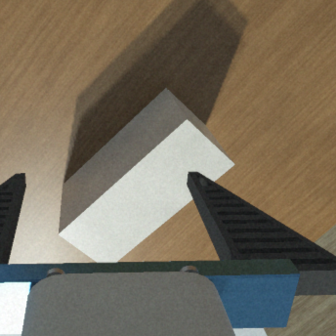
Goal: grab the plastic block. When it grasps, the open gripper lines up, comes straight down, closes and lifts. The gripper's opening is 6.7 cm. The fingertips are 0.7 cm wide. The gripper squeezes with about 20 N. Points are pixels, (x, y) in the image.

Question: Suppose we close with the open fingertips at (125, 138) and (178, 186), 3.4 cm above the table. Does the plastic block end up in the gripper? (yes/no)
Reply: yes
